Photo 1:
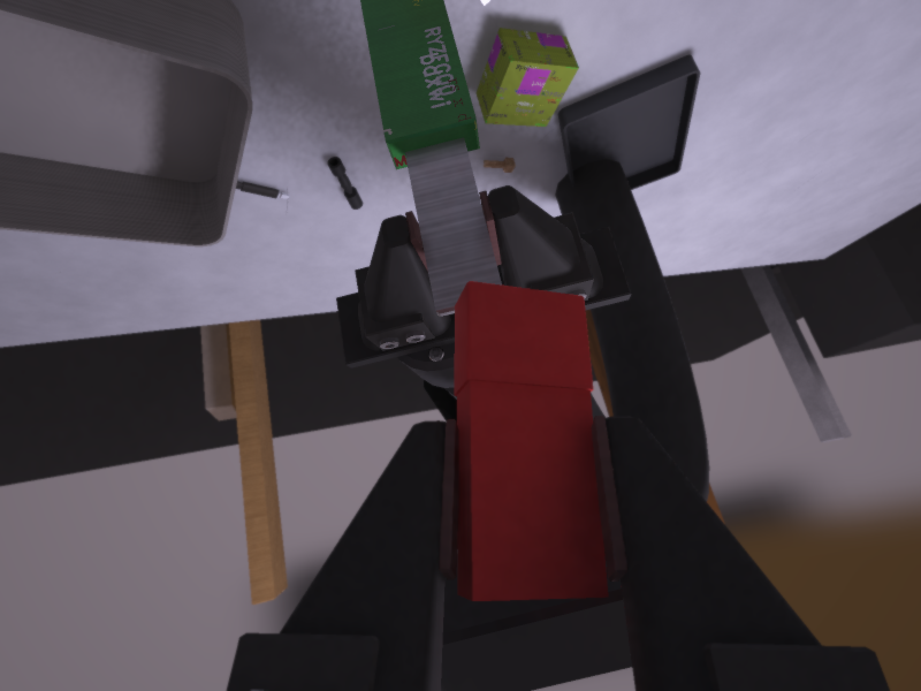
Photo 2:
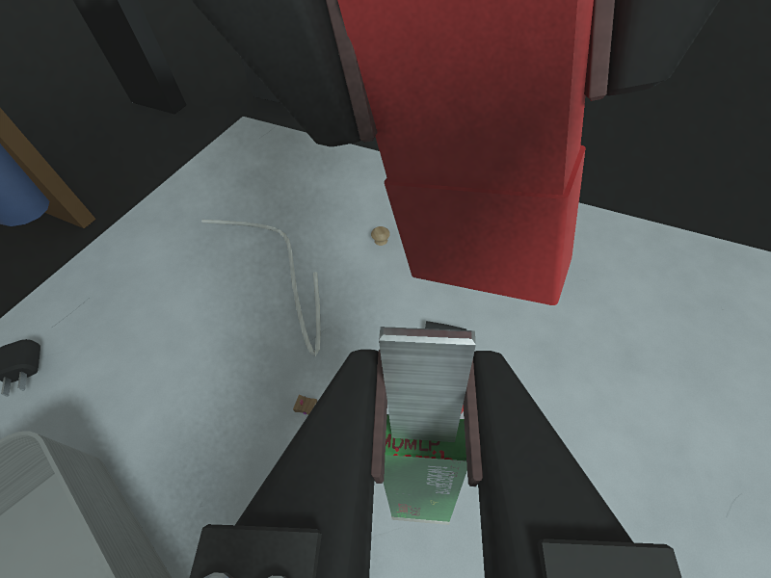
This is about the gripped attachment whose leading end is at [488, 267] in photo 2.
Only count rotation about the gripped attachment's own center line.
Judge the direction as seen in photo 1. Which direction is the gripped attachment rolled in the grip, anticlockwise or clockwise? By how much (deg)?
Clockwise, 21°
